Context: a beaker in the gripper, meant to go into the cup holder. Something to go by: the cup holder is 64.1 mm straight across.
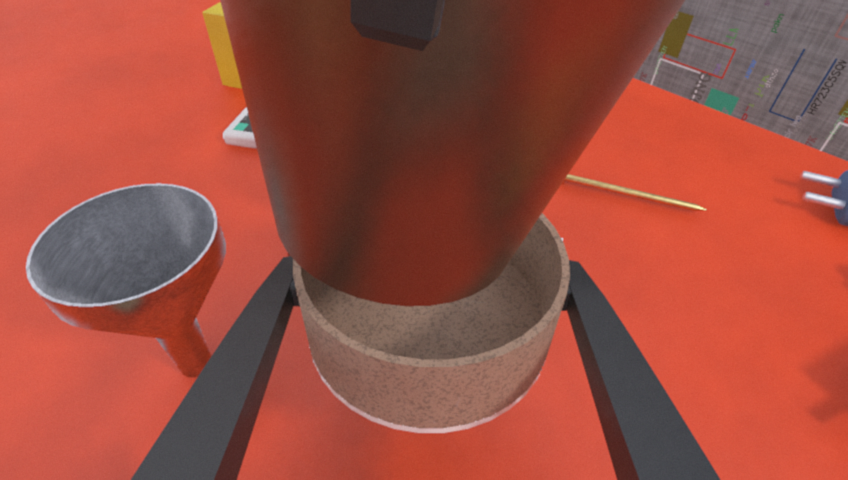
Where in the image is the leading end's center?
(397, 218)
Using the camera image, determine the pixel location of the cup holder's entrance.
(431, 250)
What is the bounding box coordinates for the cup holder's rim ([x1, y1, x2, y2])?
[300, 175, 561, 359]
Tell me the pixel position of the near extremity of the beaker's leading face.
(393, 305)
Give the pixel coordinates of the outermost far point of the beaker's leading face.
(400, 158)
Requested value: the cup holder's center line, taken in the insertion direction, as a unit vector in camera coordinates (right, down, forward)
[-0.02, 0.74, 0.68]
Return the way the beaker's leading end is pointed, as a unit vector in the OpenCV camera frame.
[-0.18, 0.76, 0.63]
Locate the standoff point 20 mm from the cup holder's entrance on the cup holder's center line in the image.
(433, 184)
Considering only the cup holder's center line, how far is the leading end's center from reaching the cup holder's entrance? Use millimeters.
16.1 mm
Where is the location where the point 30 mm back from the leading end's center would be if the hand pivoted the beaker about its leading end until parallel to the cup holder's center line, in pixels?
(394, 88)
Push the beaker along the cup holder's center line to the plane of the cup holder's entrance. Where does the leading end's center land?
(398, 270)
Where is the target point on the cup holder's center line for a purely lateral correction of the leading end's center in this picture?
(433, 198)
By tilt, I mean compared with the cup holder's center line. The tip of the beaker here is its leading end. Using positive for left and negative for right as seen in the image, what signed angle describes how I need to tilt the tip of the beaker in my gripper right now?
-9°
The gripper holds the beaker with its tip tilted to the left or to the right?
The tip is tilted to the left.
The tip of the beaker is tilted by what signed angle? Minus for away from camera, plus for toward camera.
+3°
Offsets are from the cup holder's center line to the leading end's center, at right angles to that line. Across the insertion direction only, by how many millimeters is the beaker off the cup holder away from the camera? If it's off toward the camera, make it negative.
-7.1 mm
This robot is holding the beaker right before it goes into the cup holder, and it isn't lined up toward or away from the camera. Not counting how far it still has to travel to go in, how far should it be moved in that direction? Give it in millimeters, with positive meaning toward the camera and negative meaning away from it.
-7.1 mm
